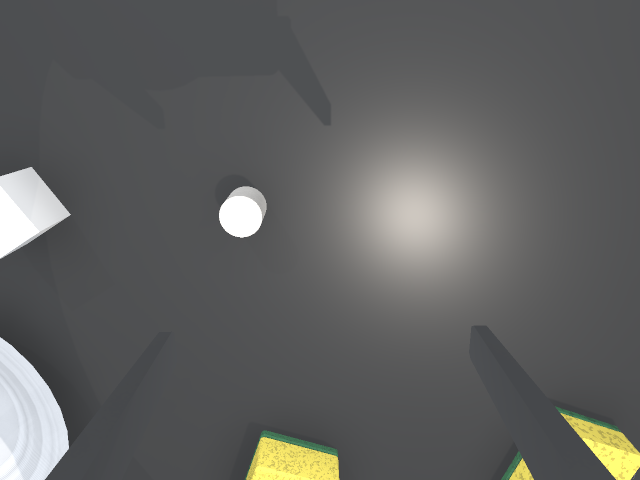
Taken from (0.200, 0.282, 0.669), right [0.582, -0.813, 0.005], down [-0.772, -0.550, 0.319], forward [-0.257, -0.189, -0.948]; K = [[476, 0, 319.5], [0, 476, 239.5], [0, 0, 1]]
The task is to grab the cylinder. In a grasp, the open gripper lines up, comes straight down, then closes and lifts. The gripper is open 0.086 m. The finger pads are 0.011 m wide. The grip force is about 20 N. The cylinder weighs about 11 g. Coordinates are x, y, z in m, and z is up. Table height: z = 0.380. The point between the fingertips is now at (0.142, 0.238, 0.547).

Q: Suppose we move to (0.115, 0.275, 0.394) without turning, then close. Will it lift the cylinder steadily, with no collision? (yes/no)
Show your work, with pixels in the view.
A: Open fingertips: (171, 210) and (315, 207)
Their height above the table: 0.014 m
Way in: clear.
The fingers overlap it by 0.011 m from their tips.
Width at the pads: 0.024 m
Once gripped, the pads press on it head-on.
Weight: about 11 g
Center of mass: (243, 211), 0.002 m horizontally from the middle of where it's gripped
The pads can hold that.
Answer: yes

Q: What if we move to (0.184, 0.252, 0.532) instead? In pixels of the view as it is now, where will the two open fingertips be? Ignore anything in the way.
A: (223, 192) and (515, 186)

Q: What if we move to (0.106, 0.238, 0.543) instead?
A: (122, 418) and (391, 413)

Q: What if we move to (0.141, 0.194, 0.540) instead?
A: (298, 404) and (565, 399)

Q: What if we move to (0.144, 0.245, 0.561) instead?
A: (139, 353) and (470, 347)

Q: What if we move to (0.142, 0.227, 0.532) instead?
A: (218, 338) and (481, 332)

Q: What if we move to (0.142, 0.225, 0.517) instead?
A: (232, 319) and (472, 314)

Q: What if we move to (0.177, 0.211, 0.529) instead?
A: (319, 279) and (588, 274)
